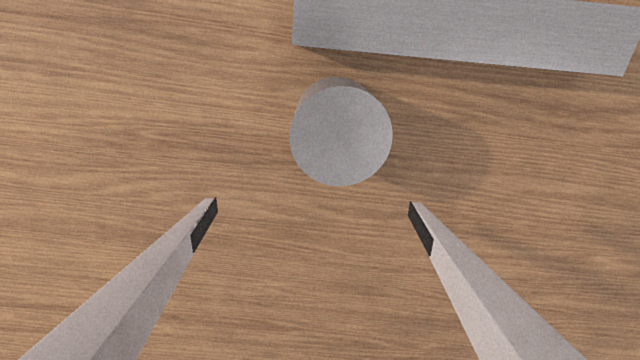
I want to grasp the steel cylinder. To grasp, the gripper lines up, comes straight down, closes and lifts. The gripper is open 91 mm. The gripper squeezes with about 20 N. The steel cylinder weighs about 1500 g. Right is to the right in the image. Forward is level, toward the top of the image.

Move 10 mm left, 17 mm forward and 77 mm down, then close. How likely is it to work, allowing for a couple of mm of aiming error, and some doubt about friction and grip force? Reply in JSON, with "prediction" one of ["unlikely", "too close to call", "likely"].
{"prediction": "unlikely"}
